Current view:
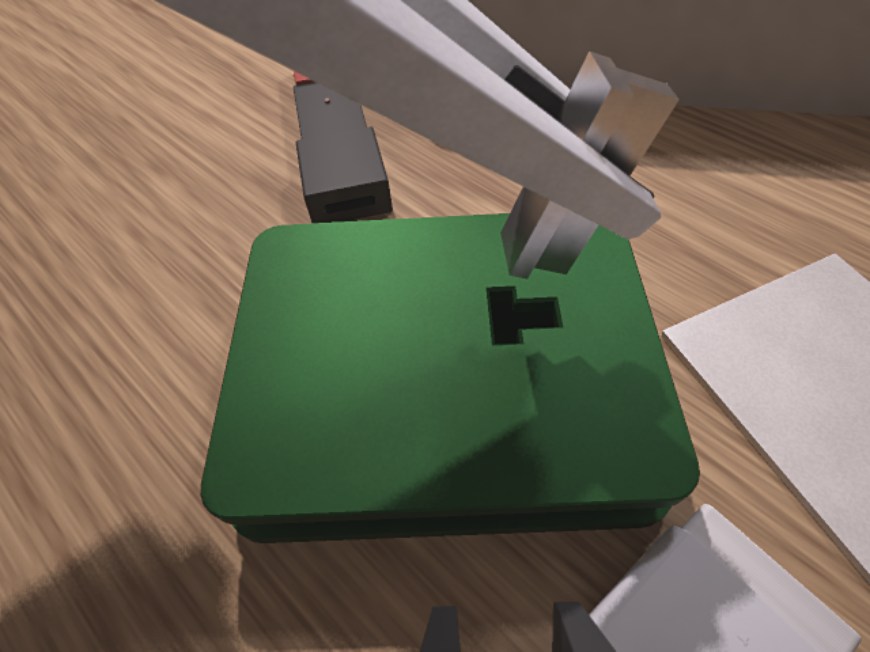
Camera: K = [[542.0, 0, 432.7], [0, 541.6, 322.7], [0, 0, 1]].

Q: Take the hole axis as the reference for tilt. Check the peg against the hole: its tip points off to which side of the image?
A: Left

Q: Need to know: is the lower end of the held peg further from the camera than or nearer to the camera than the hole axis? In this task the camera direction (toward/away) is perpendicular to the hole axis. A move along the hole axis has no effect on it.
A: Further

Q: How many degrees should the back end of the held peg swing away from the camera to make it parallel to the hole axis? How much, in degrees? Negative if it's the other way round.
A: -14

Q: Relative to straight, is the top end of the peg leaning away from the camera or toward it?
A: It leans 14 degrees away from the camera.
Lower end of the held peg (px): [534, 259]
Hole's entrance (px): [524, 313]
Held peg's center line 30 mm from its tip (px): [619, 110]
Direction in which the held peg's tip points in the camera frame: [-0.29, 0.66, 0.70]
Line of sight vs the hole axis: 36 deg
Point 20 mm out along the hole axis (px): [535, 250]
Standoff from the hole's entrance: 16.5 mm
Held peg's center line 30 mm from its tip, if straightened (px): [557, 120]
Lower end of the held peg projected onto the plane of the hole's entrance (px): [526, 310]
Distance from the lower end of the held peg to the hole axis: 0.9 mm
